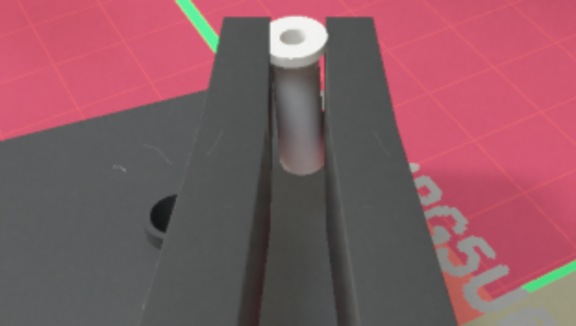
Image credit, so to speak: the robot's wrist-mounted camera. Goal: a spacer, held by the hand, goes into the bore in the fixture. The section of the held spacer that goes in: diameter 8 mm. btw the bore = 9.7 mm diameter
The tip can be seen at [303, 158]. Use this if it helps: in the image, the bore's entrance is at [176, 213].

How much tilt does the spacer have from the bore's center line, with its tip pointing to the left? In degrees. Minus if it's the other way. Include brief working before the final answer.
Tip at [303, 158]
20 mm back along its center line: [296, 71]
If it were straight, that would be at [298, 72]
The difference has a component of 1.9 px to the left
At about 6.03 px/mm, that's 1.9 / 6.03 = 0.3 mm
Its rear end leans asin(0.3 / 20) = 1° that way, so its tip points to the right
Answer: -1
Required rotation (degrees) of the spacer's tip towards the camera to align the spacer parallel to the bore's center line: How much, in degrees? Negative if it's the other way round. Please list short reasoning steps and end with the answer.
Tip at [303, 158]
20 mm back along its center line: [296, 71]
If it were straight, that would be at [298, 72]
The difference has a component of 1.0 px further from the camera
At about 3.92 px/mm, that's 1.0 / 3.92 = 0.3 mm
Its rear end leans asin(0.3 / 20) = 1° that way, so its tip points nearer to the camera
Answer: -1
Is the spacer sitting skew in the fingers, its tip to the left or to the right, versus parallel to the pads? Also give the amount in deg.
Right, 3 deg
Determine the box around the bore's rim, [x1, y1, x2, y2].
[149, 194, 202, 234]
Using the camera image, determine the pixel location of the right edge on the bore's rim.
[202, 210]
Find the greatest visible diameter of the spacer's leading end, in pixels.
45 px
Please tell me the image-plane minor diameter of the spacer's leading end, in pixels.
31 px
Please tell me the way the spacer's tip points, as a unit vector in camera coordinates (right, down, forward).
[0.06, 0.78, 0.63]
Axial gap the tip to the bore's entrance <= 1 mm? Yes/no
No
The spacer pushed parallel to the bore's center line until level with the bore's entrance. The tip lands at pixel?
[305, 200]
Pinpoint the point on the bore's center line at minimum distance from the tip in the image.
[169, 171]
